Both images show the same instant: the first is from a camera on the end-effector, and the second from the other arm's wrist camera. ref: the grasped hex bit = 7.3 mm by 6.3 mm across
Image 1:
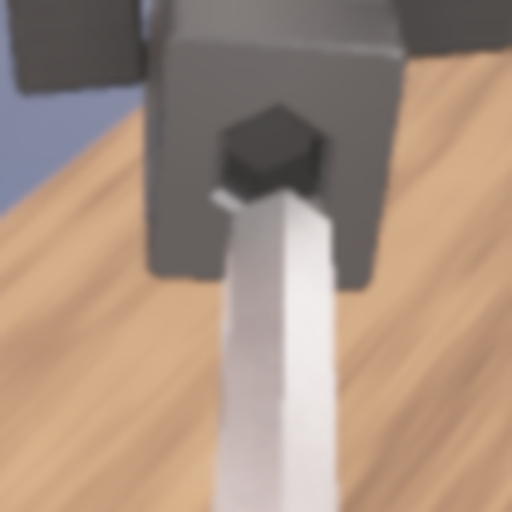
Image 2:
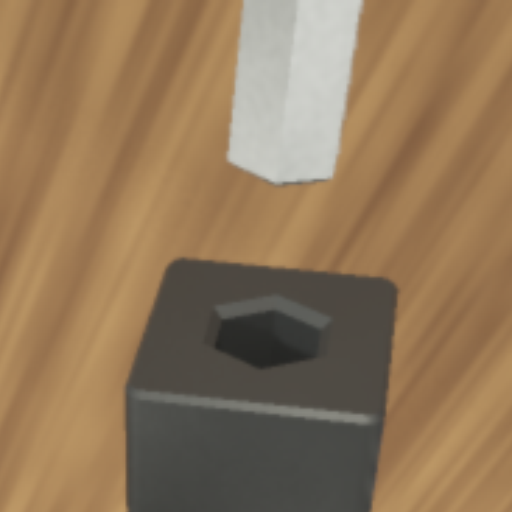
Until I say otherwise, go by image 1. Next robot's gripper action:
Tilt the grasped hex bit's rear end 3 degrees to the right, pivoting on its tip. Then slide it straight in.
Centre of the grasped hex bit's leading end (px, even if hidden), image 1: (277, 240)
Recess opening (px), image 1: (272, 169)
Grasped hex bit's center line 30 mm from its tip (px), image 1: (273, 460)
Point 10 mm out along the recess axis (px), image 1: (279, 229)
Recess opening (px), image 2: (268, 330)
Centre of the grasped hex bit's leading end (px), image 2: (283, 162)
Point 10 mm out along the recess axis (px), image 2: (279, 187)
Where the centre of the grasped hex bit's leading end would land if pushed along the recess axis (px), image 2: (271, 330)
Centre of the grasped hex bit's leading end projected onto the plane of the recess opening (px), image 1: (270, 170)
